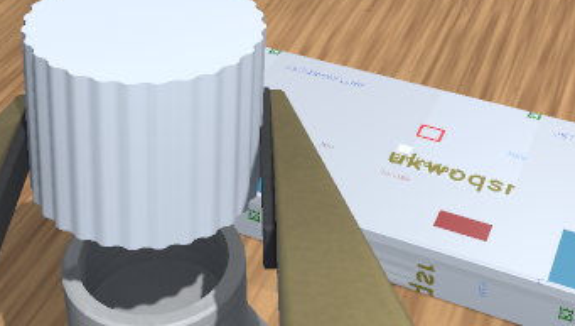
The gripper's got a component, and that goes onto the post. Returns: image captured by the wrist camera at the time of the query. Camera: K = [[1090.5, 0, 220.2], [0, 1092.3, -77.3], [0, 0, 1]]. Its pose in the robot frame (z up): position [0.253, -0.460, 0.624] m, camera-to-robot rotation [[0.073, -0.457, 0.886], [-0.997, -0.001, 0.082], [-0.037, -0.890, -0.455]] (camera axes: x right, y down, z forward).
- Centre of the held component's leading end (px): x=145, y=174
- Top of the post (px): x=153, y=256
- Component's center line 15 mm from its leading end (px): x=145, y=80
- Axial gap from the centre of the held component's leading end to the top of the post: 16 mm
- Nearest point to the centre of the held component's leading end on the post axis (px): x=146, y=170
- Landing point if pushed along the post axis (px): x=153, y=261
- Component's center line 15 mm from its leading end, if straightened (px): x=138, y=85

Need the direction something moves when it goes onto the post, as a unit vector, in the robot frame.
[0.00, 0.00, -1.00]

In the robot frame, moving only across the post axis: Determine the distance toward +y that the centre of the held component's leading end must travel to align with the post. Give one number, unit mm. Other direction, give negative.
0

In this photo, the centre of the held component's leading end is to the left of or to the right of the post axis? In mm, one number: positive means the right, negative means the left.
0

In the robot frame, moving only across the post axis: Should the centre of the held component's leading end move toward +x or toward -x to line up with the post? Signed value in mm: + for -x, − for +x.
-1

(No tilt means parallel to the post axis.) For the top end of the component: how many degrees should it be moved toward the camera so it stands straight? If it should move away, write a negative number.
+4°

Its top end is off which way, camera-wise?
Away from the camera.

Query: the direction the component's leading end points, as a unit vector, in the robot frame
[-0.08, 0.05, -1.00]
